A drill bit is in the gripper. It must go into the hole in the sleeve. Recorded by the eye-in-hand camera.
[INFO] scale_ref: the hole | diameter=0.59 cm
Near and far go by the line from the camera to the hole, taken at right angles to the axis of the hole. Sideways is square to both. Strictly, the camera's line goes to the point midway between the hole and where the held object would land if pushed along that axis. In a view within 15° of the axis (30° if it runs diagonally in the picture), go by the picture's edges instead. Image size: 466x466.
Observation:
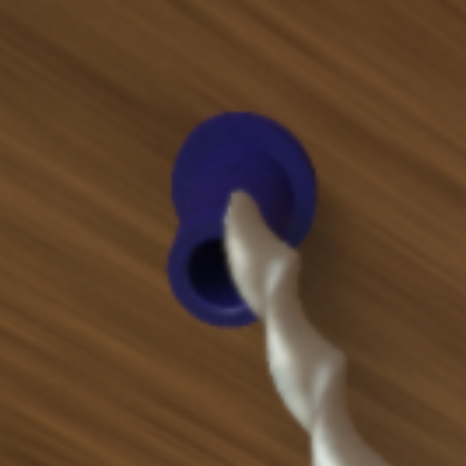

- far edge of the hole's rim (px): [215, 308]
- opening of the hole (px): [223, 275]
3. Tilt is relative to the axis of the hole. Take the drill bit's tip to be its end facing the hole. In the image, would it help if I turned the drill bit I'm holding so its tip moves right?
Yes
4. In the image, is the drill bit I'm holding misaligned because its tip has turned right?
No
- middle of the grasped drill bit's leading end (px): [247, 221]
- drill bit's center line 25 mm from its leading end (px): [330, 417]
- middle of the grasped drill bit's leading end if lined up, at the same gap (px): [215, 307]
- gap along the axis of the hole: 6.1 mm
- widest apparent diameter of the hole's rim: 75 px
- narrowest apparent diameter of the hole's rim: 66 px
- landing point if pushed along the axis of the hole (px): [254, 191]
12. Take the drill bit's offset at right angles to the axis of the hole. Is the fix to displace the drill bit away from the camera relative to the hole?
Yes
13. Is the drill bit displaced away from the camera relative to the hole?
No
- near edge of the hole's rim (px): [231, 242]
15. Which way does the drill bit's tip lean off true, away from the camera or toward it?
Toward
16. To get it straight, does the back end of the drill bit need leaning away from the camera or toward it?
Toward the camera
